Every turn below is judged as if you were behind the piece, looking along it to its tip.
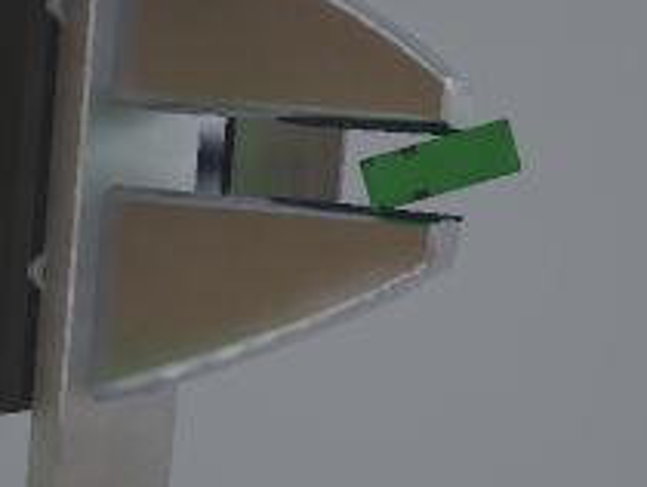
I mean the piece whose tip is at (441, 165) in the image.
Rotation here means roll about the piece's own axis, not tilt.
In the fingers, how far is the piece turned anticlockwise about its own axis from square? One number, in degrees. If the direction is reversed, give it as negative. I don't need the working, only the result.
-22
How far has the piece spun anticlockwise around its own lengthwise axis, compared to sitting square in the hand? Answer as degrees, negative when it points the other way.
-22
